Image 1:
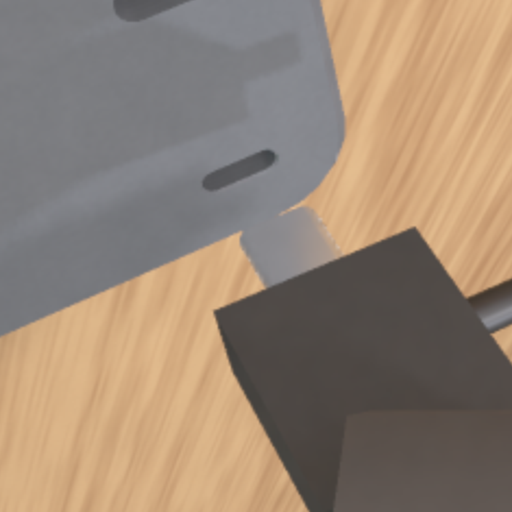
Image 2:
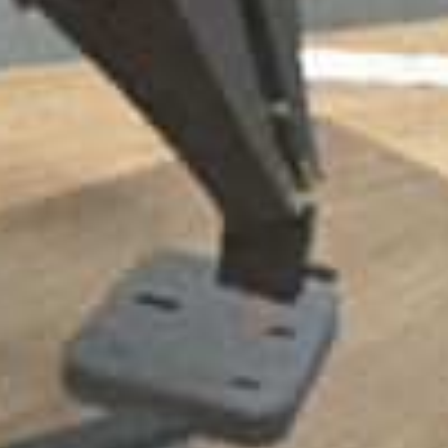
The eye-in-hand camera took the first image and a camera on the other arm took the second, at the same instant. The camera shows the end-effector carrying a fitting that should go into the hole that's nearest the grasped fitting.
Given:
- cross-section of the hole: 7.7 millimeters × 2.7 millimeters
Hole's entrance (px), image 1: (240, 172)
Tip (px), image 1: (276, 226)
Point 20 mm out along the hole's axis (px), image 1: (323, 326)
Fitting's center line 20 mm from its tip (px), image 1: (375, 385)
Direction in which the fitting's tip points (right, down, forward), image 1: [-0.47, -0.74, 0.48]
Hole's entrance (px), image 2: (244, 382)
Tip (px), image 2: (254, 326)
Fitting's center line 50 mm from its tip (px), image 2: (282, 117)
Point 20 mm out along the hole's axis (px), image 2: (249, 308)
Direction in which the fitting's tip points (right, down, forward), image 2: [-0.10, 0.89, 0.44]
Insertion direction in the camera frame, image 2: [-0.04, 0.87, 0.50]
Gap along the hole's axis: 12.0 mm
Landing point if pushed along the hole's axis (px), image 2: (251, 369)
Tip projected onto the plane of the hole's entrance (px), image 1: (226, 133)

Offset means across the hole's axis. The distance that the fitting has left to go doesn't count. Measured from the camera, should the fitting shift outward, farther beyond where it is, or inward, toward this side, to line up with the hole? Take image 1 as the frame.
Outward

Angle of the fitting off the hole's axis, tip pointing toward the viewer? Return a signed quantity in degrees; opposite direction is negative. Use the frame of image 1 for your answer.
-4

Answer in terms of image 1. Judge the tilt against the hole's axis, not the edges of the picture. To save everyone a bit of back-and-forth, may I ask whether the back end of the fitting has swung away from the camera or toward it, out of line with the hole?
Toward

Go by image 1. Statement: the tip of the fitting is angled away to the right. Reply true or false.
false

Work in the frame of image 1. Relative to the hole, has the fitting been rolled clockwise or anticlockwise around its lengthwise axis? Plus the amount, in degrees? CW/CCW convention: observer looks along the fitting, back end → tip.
Clockwise, 4 degrees

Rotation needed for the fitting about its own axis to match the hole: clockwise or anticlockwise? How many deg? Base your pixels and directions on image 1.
Anticlockwise, 4 degrees

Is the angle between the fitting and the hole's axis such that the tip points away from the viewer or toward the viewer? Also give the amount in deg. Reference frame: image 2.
Toward, 4 degrees
